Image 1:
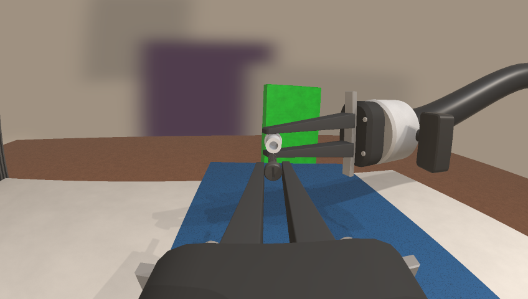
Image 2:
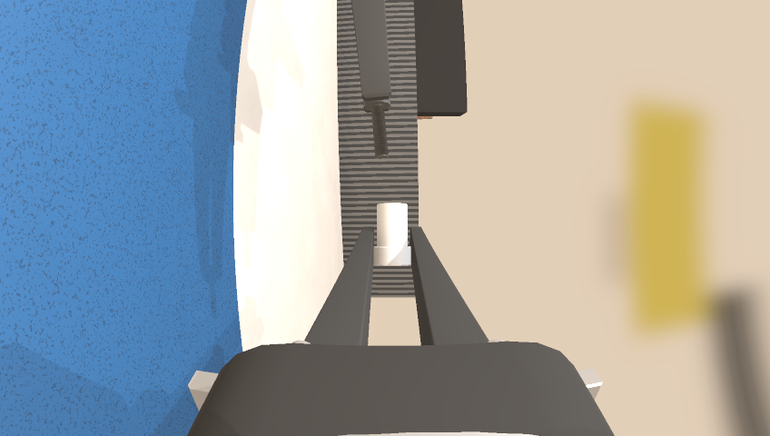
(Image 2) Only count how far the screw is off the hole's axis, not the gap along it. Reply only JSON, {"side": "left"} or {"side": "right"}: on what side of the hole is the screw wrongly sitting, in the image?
{"side": "left"}

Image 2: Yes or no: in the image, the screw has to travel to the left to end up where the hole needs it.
No

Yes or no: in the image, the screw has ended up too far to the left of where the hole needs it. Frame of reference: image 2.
Yes

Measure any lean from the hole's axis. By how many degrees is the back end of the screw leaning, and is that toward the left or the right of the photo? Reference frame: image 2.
5°, toward the left.

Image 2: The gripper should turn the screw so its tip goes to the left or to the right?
So the tip goes to the left.

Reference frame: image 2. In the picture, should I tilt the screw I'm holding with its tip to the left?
Yes

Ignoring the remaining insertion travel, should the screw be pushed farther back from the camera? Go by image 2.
No.
